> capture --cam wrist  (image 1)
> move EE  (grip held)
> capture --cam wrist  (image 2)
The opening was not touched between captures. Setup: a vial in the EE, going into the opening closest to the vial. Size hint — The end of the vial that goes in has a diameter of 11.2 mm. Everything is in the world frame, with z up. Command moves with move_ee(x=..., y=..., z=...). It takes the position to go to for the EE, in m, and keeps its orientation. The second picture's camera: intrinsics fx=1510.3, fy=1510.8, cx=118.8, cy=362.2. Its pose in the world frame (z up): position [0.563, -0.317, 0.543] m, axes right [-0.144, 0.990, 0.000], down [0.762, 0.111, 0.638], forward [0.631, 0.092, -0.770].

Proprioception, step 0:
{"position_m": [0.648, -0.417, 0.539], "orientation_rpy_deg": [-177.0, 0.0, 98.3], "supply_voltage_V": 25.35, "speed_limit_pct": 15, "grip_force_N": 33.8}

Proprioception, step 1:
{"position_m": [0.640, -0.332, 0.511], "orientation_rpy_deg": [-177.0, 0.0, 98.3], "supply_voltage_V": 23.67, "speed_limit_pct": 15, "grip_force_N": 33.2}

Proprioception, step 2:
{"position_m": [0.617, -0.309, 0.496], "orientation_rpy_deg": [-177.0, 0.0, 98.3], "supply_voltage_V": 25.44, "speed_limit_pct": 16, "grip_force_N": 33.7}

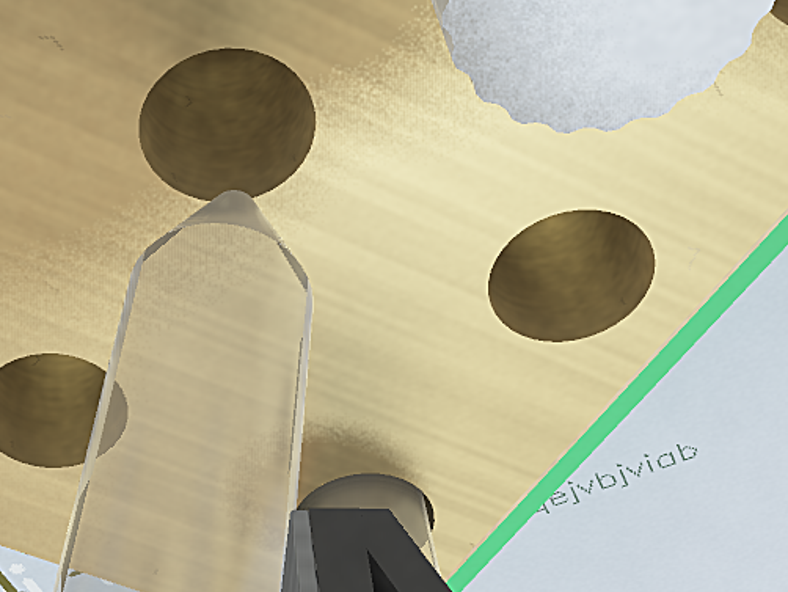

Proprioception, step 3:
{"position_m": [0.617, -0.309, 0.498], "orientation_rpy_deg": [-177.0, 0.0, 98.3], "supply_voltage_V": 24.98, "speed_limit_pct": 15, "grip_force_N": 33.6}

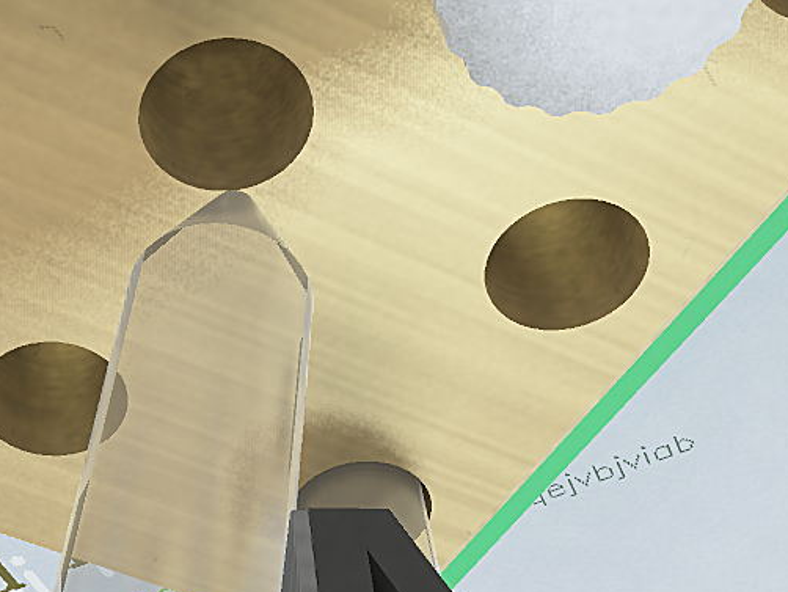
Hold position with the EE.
move_ee(x=0.617, y=-0.309, z=0.498)
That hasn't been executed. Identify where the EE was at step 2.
[0.617, -0.309, 0.496]
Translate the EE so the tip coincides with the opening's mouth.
move_ee(x=0.617, y=-0.309, z=0.487)
